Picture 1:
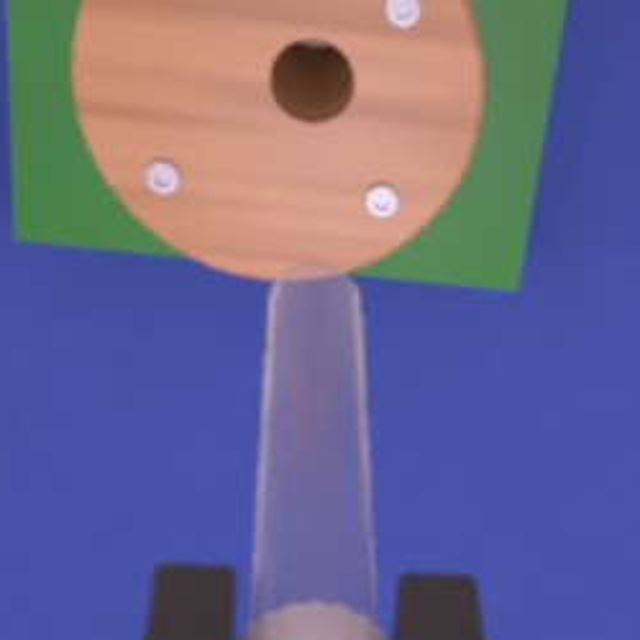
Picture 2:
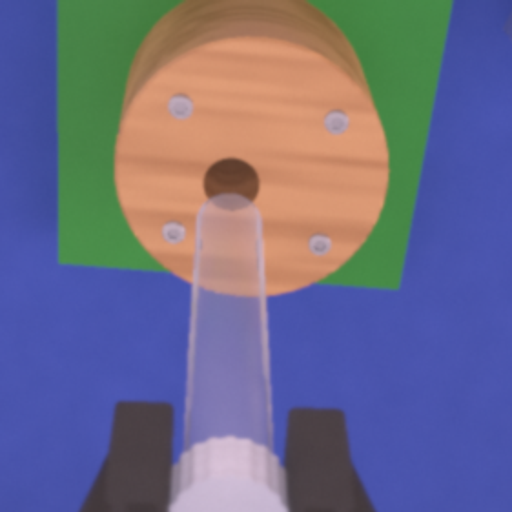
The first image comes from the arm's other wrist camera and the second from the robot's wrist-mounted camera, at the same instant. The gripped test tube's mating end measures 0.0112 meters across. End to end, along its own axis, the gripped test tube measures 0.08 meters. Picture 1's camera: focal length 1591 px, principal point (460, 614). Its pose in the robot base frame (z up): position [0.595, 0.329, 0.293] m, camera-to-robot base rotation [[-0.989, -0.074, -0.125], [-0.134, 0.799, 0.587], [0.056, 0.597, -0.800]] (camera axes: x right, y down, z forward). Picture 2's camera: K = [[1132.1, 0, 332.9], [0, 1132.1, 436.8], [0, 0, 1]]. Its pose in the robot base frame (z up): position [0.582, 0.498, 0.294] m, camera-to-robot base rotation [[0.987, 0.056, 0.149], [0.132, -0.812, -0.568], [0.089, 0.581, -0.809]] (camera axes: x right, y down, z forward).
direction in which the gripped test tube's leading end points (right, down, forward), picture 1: [-0.07, -0.59, 0.80]
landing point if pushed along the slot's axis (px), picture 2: (225, 128)

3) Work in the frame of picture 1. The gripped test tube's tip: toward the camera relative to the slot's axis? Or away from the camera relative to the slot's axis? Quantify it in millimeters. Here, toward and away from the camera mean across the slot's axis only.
away, 12 mm

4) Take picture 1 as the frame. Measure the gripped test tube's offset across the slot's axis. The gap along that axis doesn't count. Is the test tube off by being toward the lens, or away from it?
Away from the lens, 12 mm.

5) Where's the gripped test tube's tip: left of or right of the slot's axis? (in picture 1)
right

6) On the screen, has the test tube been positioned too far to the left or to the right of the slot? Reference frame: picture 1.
It has been positioned too far to the right.
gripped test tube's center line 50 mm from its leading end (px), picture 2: (228, 381)
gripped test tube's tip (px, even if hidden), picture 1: (314, 302)
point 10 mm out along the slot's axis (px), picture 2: (232, 204)
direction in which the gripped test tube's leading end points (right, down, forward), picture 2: [-0.07, -0.59, 0.80]
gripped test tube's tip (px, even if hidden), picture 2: (229, 221)
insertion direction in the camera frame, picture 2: [-0.09, -0.58, 0.81]
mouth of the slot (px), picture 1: (312, 81)
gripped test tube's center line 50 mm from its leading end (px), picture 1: (314, 525)
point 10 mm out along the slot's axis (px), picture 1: (310, 106)
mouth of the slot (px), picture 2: (231, 184)
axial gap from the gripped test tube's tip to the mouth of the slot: 45 mm
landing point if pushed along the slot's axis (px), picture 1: (320, 166)

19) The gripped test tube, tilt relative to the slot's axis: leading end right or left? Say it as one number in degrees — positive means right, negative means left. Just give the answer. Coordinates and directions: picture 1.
-1
